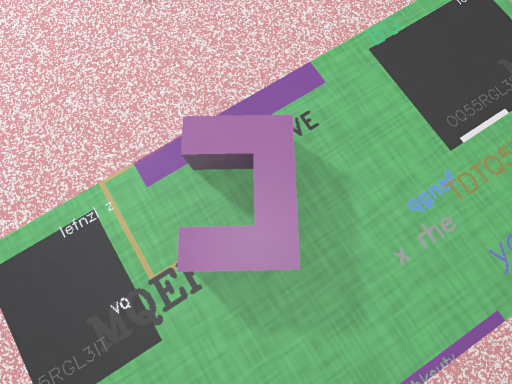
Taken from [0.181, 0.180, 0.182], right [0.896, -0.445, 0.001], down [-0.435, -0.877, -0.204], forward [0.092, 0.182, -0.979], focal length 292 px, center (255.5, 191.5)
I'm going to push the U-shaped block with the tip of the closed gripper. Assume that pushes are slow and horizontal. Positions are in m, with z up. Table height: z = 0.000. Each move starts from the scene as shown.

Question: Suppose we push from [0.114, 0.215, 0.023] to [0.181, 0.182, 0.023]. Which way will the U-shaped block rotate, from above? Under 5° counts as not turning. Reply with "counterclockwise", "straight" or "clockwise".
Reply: counterclockwise

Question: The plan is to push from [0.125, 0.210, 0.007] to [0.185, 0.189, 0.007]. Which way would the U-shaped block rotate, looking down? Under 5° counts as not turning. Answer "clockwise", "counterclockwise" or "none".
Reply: counterclockwise

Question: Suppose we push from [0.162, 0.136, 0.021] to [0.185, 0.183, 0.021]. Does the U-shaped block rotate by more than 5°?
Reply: No

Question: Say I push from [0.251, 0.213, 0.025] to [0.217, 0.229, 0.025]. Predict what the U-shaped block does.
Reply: It slides, and turns counterclockwise by about 15° (seen from above).

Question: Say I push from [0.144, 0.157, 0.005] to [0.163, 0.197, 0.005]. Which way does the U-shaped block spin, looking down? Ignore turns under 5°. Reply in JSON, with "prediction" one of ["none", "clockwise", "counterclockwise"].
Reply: {"prediction": "clockwise"}

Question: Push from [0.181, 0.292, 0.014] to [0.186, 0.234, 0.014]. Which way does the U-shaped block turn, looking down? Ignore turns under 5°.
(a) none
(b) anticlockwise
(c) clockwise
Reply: b

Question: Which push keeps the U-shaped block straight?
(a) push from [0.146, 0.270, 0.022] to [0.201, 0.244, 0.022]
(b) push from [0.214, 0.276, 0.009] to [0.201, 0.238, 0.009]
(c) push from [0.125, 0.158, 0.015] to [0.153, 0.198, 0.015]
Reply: (b)

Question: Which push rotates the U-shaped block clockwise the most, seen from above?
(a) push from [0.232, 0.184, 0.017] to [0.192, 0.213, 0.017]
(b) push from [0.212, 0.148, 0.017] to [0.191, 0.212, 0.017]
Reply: (b)
